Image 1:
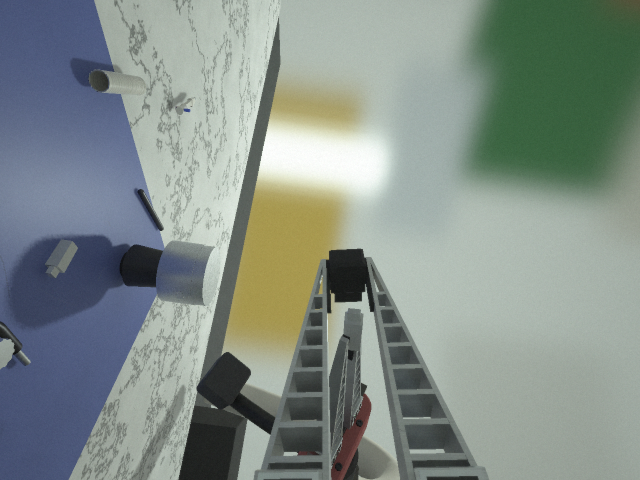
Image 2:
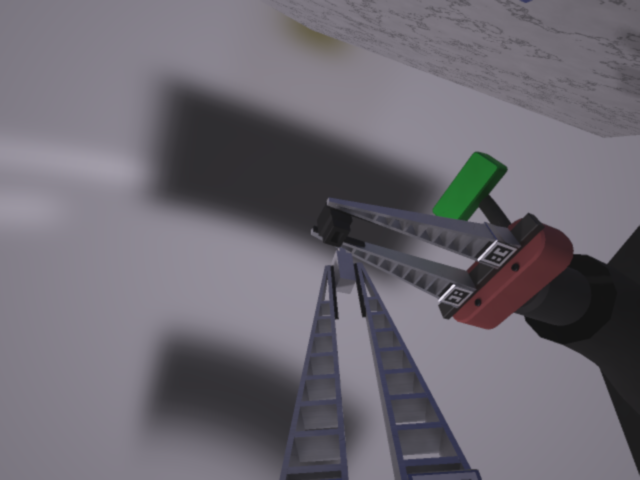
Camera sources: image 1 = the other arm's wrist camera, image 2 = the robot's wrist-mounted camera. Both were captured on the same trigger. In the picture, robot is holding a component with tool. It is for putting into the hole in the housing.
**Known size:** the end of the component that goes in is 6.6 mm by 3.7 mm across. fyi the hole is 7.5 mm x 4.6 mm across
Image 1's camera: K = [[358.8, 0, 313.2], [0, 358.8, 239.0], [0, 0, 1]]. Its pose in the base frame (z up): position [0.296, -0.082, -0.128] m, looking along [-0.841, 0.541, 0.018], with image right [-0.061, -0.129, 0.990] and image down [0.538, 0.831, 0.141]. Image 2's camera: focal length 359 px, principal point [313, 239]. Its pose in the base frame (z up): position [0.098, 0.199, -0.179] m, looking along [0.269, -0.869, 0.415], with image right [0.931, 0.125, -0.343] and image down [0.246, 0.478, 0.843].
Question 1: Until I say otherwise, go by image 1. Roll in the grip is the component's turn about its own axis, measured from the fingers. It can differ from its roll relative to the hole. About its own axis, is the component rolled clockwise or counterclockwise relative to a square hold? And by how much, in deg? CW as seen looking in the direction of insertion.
21 degrees clockwise
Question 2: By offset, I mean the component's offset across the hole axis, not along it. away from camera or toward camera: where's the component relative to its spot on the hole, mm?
toward camera, 2.3 mm
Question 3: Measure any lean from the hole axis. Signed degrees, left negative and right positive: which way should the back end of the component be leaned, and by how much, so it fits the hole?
+3°
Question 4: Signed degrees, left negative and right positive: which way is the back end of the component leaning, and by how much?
-3°
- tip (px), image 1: [354, 311]
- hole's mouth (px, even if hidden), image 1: [347, 295]
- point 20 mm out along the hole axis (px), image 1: [348, 324]
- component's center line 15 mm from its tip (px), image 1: [352, 331]
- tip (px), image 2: [340, 252]
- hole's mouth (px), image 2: [336, 237]
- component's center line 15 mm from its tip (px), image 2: [343, 271]
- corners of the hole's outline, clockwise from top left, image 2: [336, 230], [343, 233], [337, 243], [329, 241]
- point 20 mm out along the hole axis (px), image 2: [341, 263]
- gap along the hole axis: 8.2 mm
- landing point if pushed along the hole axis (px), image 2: [338, 242]
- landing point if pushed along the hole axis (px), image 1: [354, 298]
